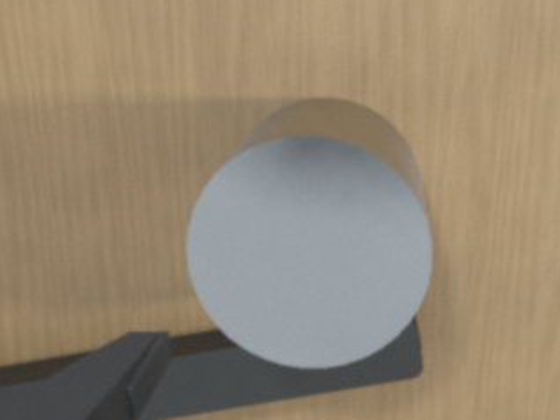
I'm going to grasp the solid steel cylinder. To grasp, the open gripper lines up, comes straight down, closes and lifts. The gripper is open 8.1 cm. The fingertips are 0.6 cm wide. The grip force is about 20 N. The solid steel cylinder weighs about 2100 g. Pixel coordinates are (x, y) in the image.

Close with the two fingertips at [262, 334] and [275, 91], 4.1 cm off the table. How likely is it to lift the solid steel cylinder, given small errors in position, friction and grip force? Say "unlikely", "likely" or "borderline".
borderline
